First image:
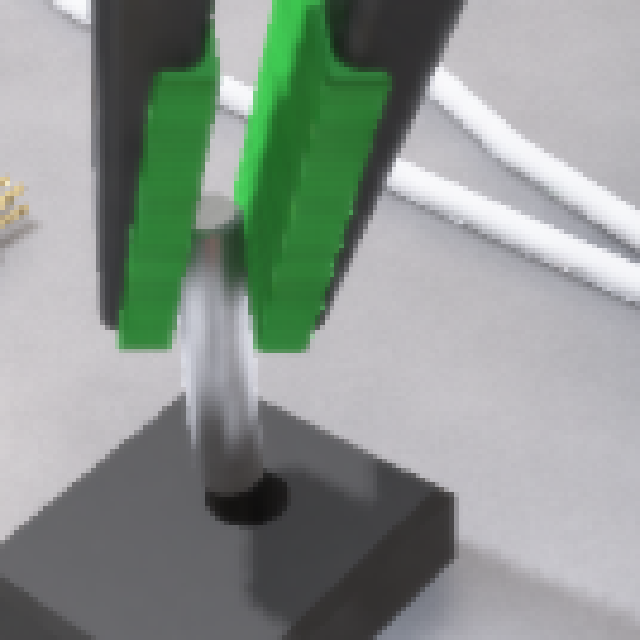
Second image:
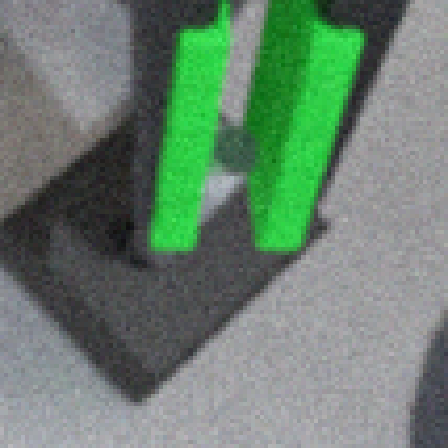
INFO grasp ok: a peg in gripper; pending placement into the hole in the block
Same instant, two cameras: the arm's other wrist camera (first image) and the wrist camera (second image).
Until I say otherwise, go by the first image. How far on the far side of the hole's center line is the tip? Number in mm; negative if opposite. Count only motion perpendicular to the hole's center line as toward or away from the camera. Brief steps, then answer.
The first image: tip at [229, 474], hole at [247, 496]
The second image: tip at [156, 241], hole at [141, 240]
Let g be the gap along the axis, d the offset away from the first image's camera, and s the offset to the right in the first image
s ≈ -1.6 mm
In the first image it looks 2.4 mm out along the axis: 0.71 g + 0.71 d = 2.4
In the second image it looks 1.3 mm out along the axis: 0.42 g - 0.76 d - 0.5 s = 1.3
Solving: g = 2.6 mm, d = 0.8 mm
Final answer: +0.8

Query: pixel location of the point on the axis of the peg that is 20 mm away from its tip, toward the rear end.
[214, 324]

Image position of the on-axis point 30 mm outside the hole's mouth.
[226, 266]

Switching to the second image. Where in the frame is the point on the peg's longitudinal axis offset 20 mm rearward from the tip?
[199, 189]

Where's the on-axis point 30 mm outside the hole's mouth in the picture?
[204, 159]

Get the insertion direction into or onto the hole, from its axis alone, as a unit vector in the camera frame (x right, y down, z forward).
[-0.15, 0.35, 0.93]

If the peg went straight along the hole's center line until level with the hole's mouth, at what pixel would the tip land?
[151, 247]

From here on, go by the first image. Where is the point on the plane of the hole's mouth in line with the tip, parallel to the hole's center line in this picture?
[231, 492]

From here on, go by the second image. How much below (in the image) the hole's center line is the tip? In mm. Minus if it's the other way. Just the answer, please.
+0.9
